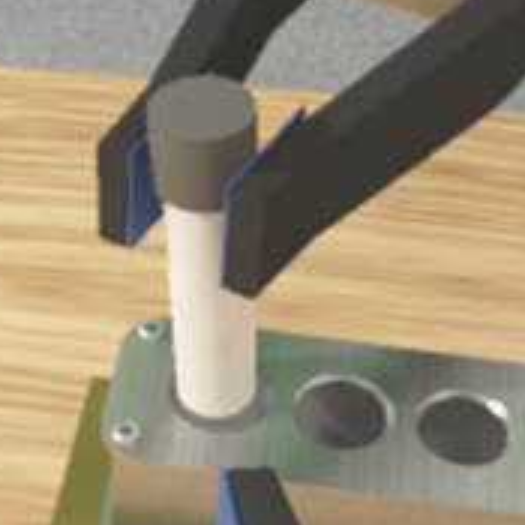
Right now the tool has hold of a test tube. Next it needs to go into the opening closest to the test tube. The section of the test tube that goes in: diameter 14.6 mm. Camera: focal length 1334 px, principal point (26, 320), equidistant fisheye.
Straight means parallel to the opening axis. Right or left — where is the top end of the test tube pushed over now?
It is pushed over to the left.

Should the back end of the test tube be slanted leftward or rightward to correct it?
It should be slanted rightward.

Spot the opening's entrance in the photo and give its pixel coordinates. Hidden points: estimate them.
(220, 394)

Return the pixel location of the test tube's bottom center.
(217, 391)

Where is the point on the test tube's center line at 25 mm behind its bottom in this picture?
(212, 297)

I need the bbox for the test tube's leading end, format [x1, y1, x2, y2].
[183, 366, 251, 417]

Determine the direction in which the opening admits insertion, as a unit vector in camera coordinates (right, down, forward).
[0.04, 0.72, 0.69]

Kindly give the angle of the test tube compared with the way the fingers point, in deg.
94

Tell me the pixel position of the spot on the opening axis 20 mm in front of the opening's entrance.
(227, 318)

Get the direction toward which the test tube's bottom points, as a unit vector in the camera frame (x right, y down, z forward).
[0.13, 0.71, 0.70]

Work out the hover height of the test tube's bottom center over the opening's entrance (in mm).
0.8

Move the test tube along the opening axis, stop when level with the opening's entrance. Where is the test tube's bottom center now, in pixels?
(217, 394)

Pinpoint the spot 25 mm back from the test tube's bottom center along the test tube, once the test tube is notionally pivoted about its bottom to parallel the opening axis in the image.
(225, 295)
